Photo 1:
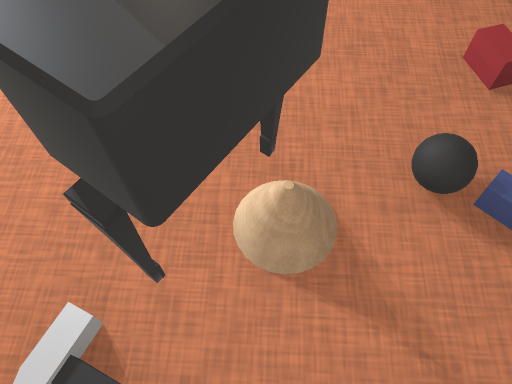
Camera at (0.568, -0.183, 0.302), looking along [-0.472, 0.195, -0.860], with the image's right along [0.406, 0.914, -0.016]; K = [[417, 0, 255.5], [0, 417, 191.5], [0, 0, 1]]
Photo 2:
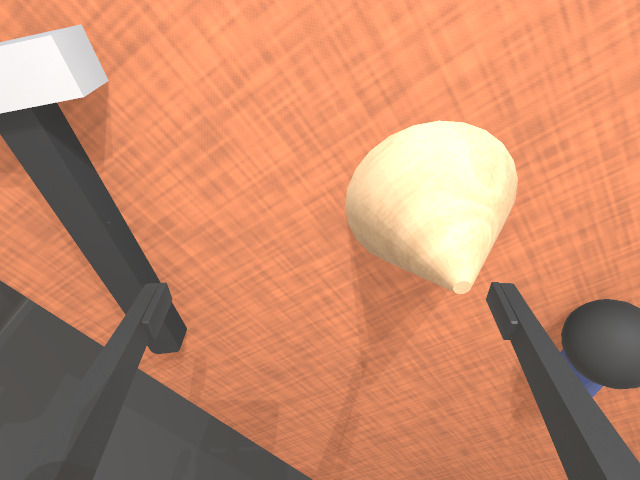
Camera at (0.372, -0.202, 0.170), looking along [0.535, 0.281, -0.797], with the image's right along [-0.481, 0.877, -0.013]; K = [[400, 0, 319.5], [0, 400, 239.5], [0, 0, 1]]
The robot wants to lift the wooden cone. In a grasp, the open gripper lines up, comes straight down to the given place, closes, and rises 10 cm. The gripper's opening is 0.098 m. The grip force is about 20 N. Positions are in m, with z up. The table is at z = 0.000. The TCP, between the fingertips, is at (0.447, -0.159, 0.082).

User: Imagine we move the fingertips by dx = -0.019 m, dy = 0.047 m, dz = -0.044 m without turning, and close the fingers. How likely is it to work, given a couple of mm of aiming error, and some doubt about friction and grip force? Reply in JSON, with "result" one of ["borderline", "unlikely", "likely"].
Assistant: {"result": "unlikely"}

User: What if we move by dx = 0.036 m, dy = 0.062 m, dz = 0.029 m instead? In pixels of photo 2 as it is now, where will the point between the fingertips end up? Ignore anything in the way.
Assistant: (434, 478)

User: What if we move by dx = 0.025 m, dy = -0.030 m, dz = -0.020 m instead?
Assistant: (221, 266)

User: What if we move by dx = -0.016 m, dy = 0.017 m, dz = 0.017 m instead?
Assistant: (413, 318)

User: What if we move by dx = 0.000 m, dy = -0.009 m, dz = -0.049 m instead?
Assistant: (308, 196)
